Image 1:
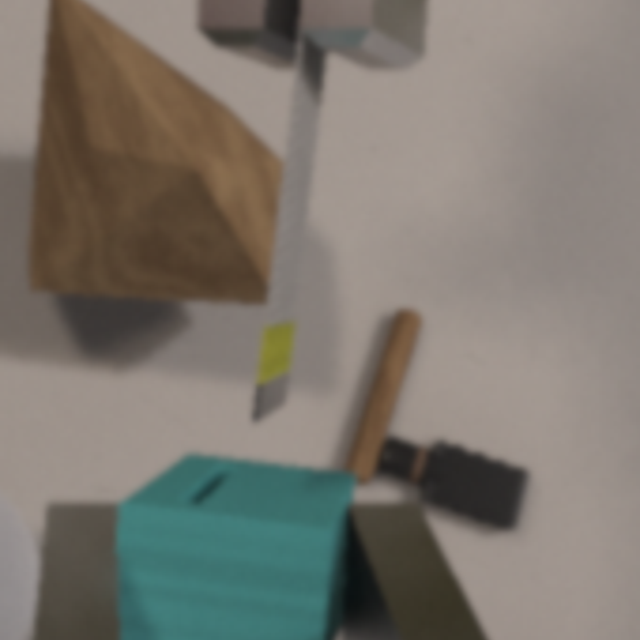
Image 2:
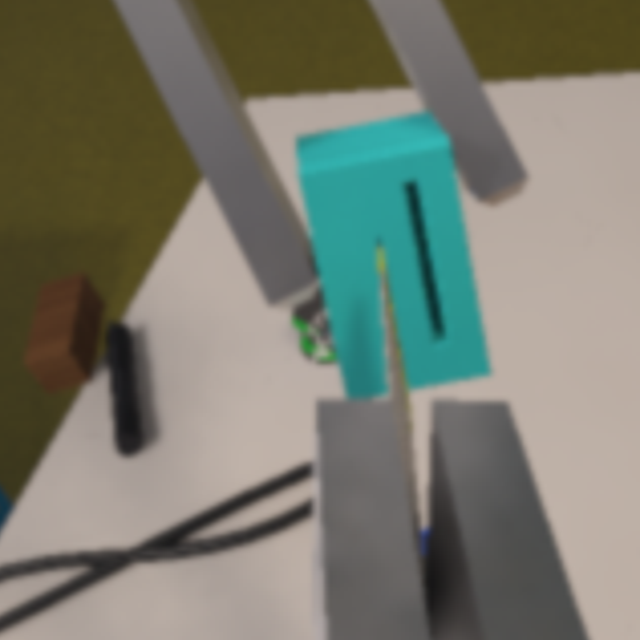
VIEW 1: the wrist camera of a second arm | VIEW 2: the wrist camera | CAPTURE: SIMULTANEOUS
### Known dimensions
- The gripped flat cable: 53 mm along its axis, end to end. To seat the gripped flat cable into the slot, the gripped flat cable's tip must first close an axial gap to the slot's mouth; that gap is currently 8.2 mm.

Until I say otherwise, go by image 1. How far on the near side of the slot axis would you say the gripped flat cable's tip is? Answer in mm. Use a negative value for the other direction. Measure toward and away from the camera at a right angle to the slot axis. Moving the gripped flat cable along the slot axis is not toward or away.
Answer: -1.6
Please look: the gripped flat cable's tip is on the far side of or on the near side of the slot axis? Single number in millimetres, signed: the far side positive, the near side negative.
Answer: 1.6
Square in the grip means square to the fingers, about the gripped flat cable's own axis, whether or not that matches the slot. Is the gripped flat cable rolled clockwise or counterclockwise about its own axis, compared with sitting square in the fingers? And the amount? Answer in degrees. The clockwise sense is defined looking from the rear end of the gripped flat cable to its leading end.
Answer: 11° counterclockwise
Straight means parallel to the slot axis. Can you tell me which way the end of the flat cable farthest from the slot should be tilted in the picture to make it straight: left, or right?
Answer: Left
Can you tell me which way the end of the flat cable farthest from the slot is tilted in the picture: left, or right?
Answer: Right
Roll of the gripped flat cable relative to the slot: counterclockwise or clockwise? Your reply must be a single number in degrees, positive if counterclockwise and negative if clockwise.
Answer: -1
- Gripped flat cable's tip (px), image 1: (270, 412)
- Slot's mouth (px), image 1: (210, 482)
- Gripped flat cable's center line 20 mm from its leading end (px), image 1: (291, 234)
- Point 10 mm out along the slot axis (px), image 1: (216, 392)
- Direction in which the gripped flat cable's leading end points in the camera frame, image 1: [-0.12, 0.99, -0.03]
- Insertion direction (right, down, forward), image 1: [-0.08, 1.00, -0.04]
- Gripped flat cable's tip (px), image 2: (393, 315)
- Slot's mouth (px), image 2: (426, 264)
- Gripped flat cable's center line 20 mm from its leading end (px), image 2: (399, 393)
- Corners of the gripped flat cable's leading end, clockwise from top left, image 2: (377, 239), (381, 239), (408, 387), (404, 388)
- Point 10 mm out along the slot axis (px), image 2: (435, 296)
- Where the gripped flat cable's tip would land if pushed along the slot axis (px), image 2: (388, 288)
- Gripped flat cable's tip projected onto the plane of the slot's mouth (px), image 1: (265, 485)
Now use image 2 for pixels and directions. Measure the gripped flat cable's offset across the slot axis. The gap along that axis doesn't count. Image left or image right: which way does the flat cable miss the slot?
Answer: Image left
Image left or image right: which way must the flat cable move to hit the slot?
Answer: Image right
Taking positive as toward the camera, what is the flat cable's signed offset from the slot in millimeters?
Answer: -2.3 mm
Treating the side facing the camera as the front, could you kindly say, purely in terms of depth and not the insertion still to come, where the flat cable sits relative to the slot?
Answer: Behind it
